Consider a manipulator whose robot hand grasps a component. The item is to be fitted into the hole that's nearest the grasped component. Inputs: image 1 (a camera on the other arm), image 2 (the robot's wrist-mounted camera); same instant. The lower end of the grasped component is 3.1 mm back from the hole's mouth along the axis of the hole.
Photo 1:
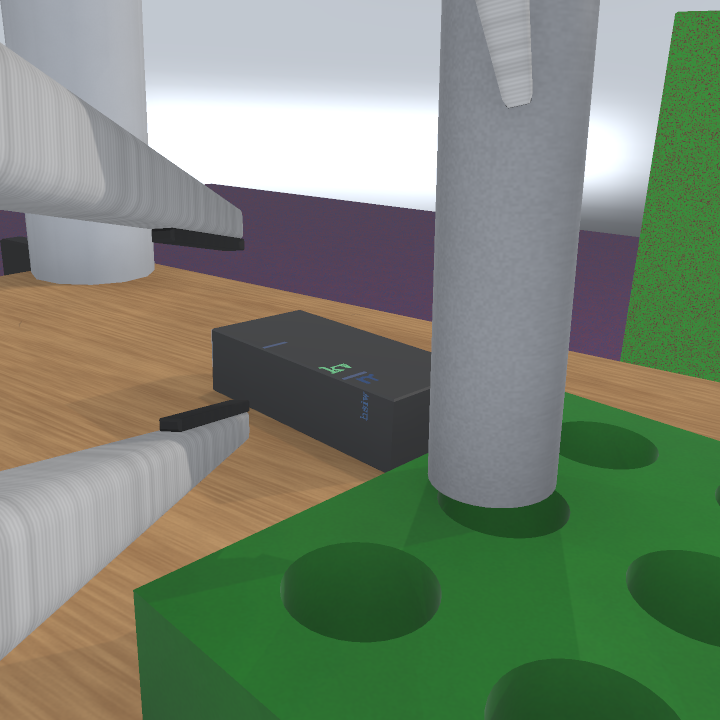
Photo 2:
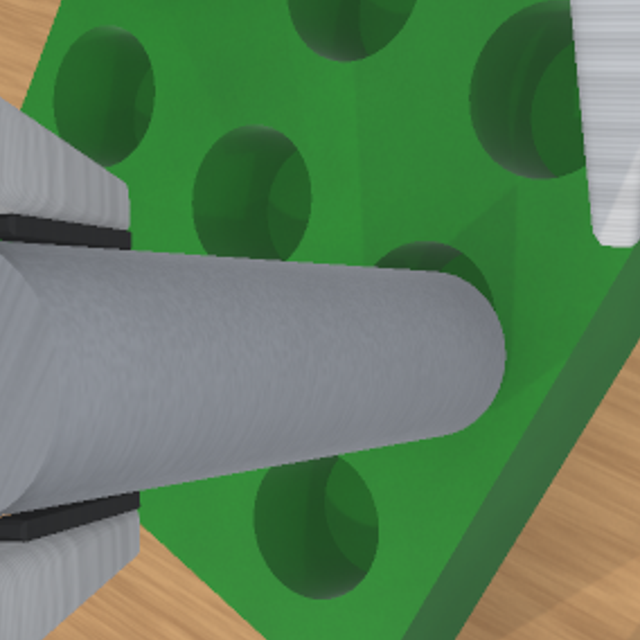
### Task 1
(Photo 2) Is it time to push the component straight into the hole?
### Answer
No. Tilt the component's back end 2.3 degrees away from the camera, pivoting on its tip. Move the component 5.5 mm up in the image and 3.0 mm away from the camera. Then guide it straight in.
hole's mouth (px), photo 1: (502, 502)
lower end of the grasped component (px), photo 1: (491, 476)
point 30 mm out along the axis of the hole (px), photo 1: (517, 373)
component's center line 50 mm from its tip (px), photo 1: (504, 255)
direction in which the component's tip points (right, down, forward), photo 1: [0.00, 0.95, 0.32]
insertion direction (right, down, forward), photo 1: [-0.04, 0.94, 0.33]
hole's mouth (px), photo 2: (422, 323)
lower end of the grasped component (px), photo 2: (429, 354)
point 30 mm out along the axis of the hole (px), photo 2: (327, 323)
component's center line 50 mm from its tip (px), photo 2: (266, 363)
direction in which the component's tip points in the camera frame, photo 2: [0.52, -0.07, 0.85]
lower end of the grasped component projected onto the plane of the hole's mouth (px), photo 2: (438, 354)
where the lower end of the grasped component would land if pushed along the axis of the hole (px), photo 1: (490, 488)
